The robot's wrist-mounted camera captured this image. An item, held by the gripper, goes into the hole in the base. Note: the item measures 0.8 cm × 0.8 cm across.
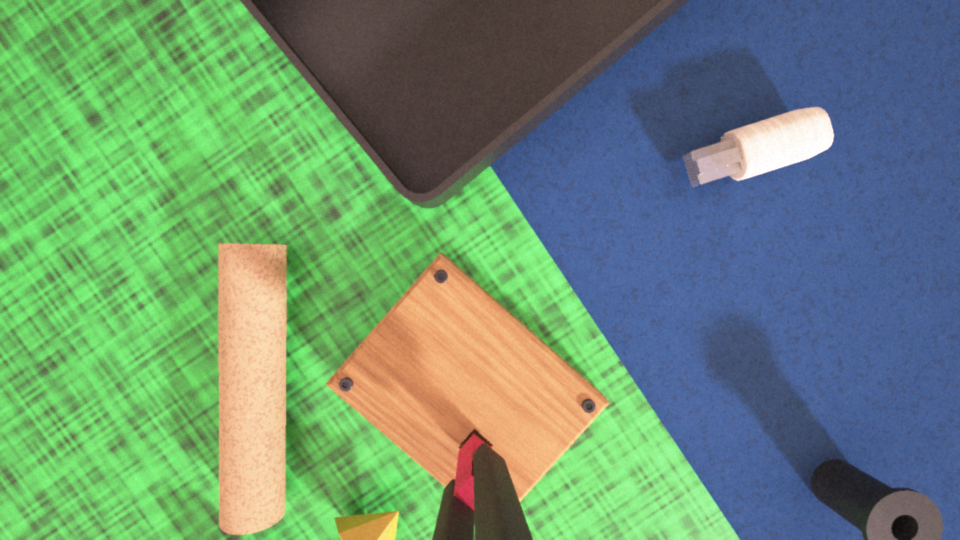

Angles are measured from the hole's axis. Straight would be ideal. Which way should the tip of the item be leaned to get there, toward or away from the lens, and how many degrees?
Away from the lens, 4.6°
